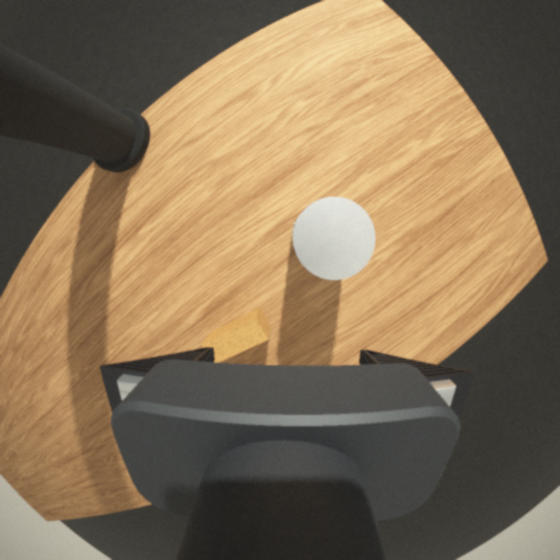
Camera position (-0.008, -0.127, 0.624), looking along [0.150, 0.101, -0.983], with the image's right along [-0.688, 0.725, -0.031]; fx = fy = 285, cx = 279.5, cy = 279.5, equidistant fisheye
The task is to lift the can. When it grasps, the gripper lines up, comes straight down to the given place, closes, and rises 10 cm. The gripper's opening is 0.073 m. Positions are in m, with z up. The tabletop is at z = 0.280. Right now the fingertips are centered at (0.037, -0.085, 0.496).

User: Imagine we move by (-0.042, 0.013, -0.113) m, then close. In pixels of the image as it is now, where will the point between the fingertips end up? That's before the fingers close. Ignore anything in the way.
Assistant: (332, 275)

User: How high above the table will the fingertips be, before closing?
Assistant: 0.103 m

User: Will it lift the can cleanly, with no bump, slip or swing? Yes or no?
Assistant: No

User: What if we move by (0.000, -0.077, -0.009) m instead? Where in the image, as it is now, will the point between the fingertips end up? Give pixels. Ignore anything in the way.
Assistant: (177, 247)

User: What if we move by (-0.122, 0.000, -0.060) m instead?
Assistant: (408, 194)
